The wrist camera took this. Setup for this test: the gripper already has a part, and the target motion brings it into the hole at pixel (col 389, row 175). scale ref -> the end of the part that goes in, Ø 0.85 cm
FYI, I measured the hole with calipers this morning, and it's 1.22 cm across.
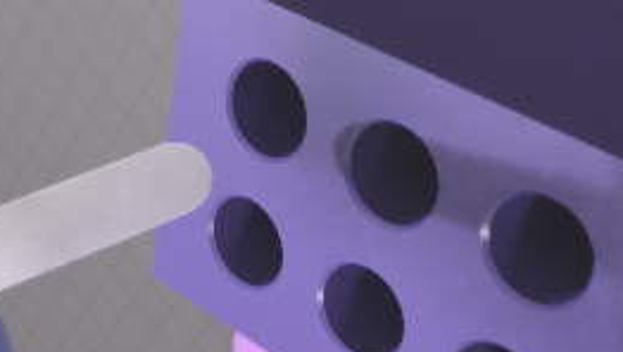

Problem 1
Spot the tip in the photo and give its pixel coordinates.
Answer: [201, 168]
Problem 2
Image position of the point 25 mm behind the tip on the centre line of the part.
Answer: [32, 235]
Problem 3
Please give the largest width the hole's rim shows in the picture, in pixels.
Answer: 108 px
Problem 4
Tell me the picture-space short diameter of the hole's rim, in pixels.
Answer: 83 px
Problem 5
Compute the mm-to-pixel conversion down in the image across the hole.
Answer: 8.9
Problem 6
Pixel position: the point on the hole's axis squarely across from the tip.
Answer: [302, 213]
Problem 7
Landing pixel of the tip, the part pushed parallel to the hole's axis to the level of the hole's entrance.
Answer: [285, 135]
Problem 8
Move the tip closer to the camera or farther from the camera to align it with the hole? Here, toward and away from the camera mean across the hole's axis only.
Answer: Closer
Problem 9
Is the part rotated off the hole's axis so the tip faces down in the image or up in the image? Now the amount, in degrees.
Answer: 0 deg
